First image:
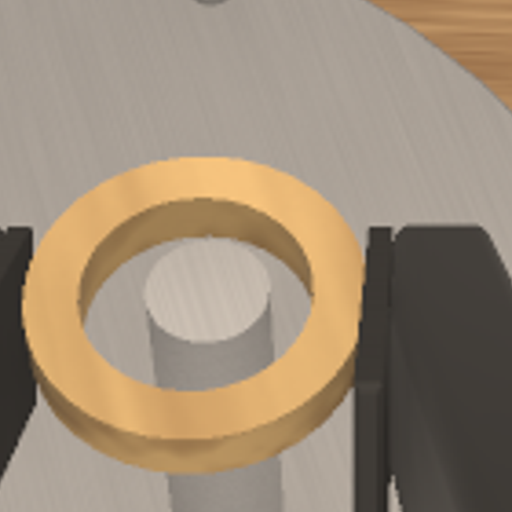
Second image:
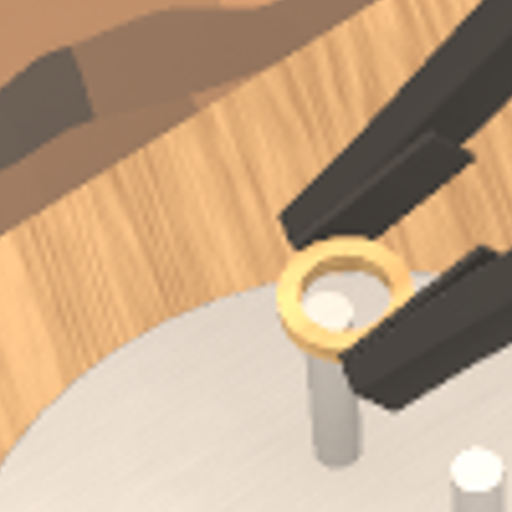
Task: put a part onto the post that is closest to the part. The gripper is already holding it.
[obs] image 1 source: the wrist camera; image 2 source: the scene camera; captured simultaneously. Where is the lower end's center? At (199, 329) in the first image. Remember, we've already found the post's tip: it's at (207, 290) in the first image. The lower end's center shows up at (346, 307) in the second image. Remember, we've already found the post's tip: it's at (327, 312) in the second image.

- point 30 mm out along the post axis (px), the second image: (318, 204)

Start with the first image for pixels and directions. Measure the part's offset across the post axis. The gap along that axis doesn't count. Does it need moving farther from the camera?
Yes.
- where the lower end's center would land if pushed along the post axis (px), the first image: (199, 331)
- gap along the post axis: 0 mm

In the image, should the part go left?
No

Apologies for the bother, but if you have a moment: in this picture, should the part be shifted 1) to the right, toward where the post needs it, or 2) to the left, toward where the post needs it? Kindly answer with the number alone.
1
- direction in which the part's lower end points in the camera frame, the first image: [-0.01, 0.68, 0.73]
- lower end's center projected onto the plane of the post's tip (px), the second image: (346, 308)

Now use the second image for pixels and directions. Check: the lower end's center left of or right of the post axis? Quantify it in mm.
right, 3 mm

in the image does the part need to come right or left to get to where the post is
left
